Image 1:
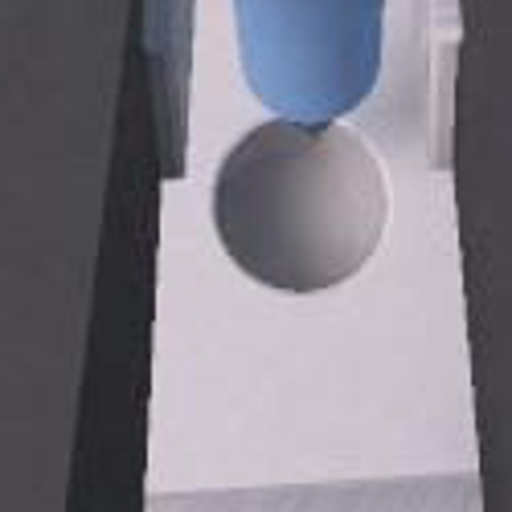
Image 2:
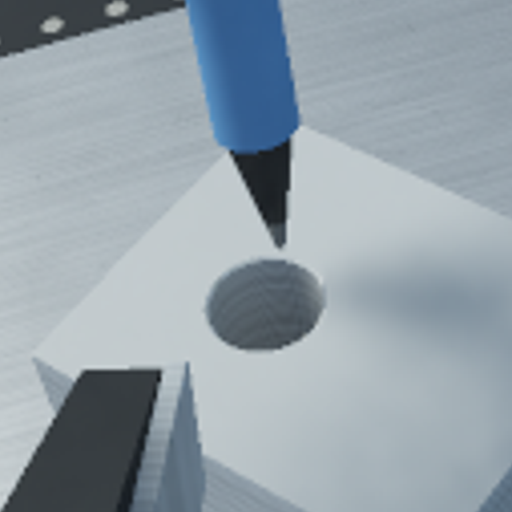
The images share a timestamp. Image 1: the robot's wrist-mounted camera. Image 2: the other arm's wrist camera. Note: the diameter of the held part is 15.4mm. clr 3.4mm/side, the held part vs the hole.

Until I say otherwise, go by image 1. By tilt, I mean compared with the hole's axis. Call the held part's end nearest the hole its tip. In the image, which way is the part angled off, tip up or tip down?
Tip down

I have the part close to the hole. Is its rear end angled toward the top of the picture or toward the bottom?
Top

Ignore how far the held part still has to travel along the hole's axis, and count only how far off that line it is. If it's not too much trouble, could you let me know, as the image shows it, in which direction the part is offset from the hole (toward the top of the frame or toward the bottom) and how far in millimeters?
Toward the top of the frame, 6 mm

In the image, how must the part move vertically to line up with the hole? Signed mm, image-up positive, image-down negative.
-6 mm

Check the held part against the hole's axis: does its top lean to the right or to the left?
Left

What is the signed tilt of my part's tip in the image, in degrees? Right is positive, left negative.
8°
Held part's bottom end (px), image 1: [314, 134]
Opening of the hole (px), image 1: [302, 200]
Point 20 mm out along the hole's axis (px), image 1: [321, 169]
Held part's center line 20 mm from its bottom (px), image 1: [311, 78]
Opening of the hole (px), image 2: [265, 302]
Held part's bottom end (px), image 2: [280, 247]
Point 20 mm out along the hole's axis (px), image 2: [250, 230]
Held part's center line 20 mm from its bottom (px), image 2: [263, 158]
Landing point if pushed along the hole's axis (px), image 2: [287, 282]
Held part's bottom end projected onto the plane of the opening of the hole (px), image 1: [304, 151]

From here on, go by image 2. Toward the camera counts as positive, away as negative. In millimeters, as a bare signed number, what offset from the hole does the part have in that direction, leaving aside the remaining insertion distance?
-4
